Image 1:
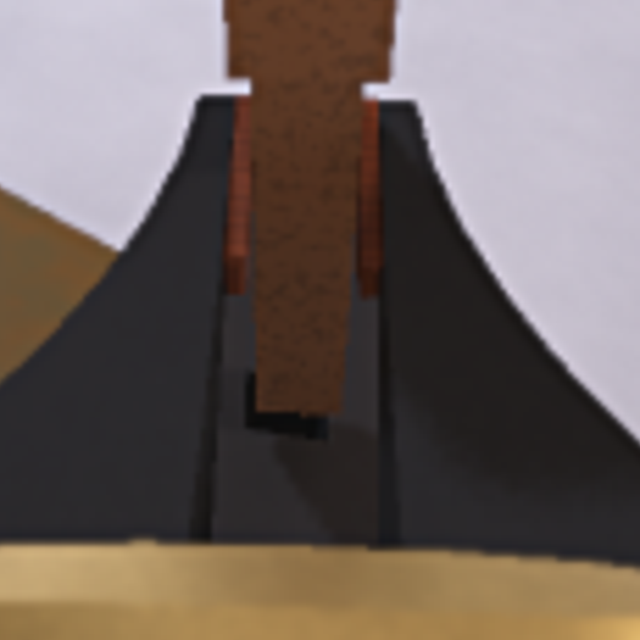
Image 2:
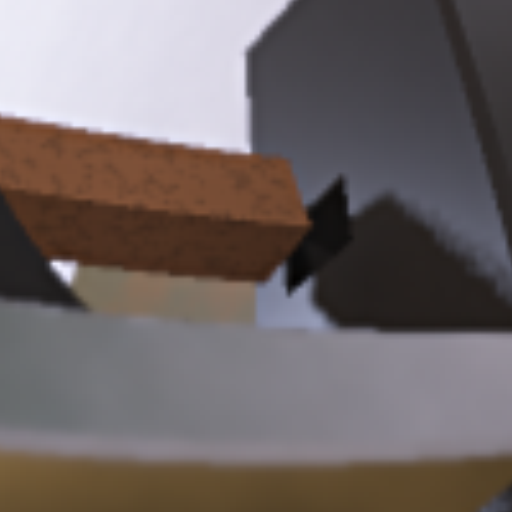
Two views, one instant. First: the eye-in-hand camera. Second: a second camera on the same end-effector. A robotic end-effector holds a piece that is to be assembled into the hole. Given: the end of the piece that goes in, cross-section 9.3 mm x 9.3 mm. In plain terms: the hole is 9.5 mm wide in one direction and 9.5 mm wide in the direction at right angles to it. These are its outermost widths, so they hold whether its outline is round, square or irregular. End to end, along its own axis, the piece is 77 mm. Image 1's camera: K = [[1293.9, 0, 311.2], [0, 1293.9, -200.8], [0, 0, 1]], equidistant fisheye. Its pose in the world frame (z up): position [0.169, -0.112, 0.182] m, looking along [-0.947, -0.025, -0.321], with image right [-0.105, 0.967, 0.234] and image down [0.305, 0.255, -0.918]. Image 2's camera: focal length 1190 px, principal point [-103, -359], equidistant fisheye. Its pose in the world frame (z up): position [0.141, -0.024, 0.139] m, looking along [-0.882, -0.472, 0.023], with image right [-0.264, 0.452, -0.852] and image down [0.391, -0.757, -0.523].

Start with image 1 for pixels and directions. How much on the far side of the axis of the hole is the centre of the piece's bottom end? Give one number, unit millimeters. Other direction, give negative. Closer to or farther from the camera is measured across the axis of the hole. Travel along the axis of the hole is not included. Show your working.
Image 1: tip at [299, 378], hole at [288, 404]
Image 2: tip at [277, 221], hole at [315, 235]
Let g be the gap along the axis, d the offset away from image 1's camera, and s the offset to the right in image 1
s ≈ 0.2 mm
In image 1 it looks 3.2 mm out along the axis: 0.71 g + 0.7 d = 3.2
In image 2 it looks 0.4 mm across the axis (down is positive): -0.76 d - 0.65 s = 0.4
Solving: g = 5.2 mm, d = -0.7 mm
So: -0.7
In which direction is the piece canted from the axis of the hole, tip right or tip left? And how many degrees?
right, 9°
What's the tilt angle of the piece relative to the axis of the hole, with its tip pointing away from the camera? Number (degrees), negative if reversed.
16
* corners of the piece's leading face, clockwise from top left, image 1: [260, 343], [341, 346], [341, 414], [256, 411]
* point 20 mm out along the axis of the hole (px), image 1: [331, 279]
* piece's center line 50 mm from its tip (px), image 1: [308, 65]
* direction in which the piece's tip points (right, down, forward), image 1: [-0.02, 0.84, 0.54]
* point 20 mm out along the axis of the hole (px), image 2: [160, 156]
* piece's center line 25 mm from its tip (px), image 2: [46, 191]
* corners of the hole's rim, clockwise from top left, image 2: [284, 230], [342, 176], [350, 240], [288, 293]
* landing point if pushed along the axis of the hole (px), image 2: [316, 240]
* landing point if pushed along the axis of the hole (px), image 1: [289, 409]
